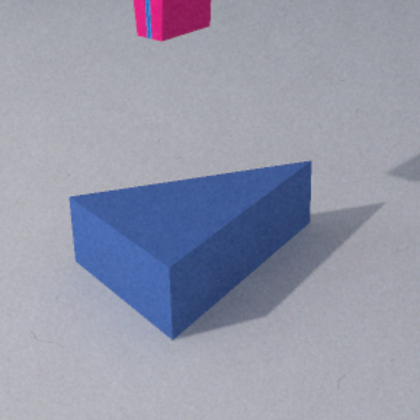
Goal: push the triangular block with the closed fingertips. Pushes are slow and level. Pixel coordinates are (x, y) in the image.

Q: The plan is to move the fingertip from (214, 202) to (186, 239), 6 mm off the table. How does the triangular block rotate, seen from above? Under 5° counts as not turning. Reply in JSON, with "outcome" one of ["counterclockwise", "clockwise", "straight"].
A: {"outcome": "straight"}
